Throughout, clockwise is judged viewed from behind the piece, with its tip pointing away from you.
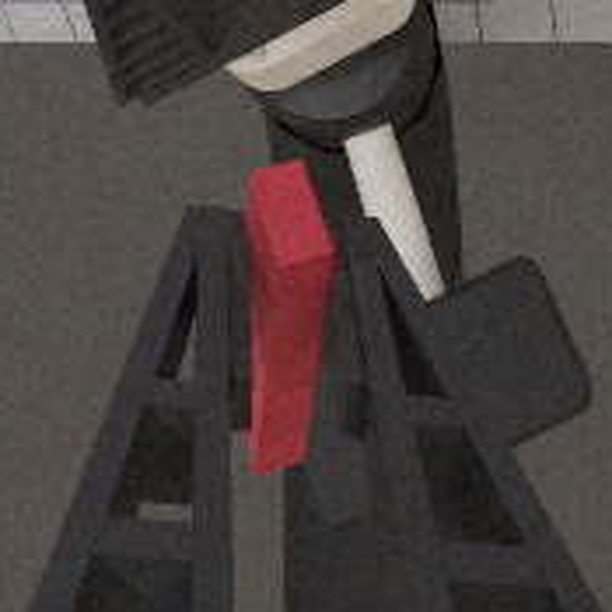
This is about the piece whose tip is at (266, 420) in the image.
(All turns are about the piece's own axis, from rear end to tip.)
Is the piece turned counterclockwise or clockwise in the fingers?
Counterclockwise
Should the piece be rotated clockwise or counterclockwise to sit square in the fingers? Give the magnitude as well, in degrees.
17 degrees clockwise
